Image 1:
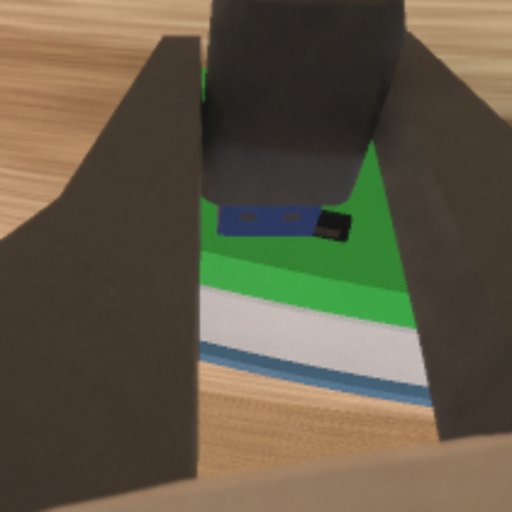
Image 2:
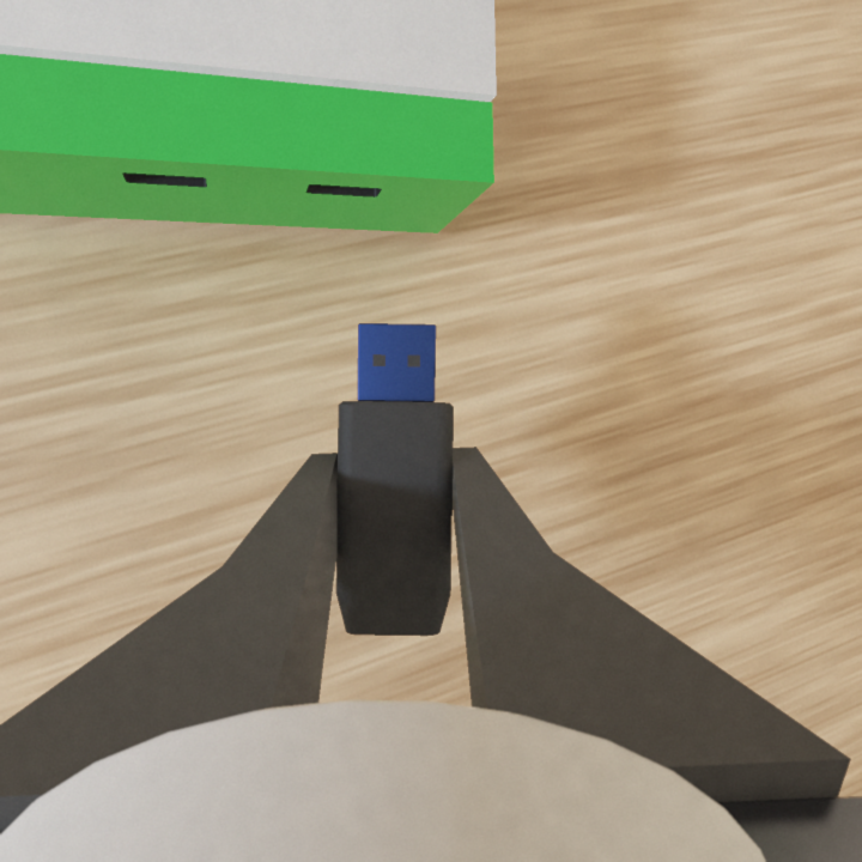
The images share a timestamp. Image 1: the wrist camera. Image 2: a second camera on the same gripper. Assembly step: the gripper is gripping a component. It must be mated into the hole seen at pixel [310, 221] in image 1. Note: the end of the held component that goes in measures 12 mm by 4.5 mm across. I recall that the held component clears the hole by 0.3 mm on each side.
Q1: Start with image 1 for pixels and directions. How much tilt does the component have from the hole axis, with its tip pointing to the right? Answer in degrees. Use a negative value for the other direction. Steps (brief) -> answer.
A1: Tip at [264, 221]
30 mm back along its center line: [294, 87]
If it were straight, that would be at [282, 86]
The difference has a component of 11.8 px to the right
At about 9.92 px/mm, that's 11.8 / 9.92 = 1.2 mm
Its rear end leans asin(1.2 / 30) = 2° that way, so its tip points to the left
Answer: -2
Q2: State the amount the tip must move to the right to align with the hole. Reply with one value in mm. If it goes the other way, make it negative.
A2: 6.3
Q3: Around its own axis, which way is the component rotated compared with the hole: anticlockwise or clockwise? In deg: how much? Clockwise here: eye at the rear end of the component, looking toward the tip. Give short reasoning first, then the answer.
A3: Across its tip, its midline runs from [216, 220] to [311, 221]
Matched to the hole, that would run from [218, 210] to [311, 232]
So it's rolled about 15° anticlockwise
Answer: anticlockwise, 15 degrees
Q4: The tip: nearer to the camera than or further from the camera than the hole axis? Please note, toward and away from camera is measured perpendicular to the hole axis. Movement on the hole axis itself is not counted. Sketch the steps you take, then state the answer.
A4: Image 1: tip at [264, 221], hole at [310, 221]
Image 2: tip at [397, 325], hole at [343, 190]
Let g be the gap along the axis, d the offset away from image 1's camera, and s the offset to the right in image 1
s ≈ -6.3 mm
In image 1 it looks -1.2 mm out along the axis: 0.47 g + 0.88 d + 0.04 s = -1.2
In image 2 it looks 19.8 mm out along the axis: 0.95 g + 0.3 d - 0.03 s = 19.8
Solving: g = 25.2 mm, d = -14.6 mm
Answer: nearer
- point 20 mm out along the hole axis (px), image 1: [324, 156]
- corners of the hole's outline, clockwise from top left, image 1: [274, 199], [353, 215], [347, 243], [267, 226]
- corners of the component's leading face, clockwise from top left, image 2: [357, 322], [436, 324], [435, 327], [360, 326]
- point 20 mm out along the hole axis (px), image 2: [347, 307]
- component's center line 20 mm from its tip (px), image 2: [395, 453]
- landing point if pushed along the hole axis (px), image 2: [393, 164]
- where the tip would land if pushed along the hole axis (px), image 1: [254, 295]
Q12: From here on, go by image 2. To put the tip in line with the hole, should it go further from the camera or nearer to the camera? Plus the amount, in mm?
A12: further, 13.2 mm
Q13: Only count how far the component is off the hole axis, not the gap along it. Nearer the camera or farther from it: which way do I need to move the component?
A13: Farther from it.
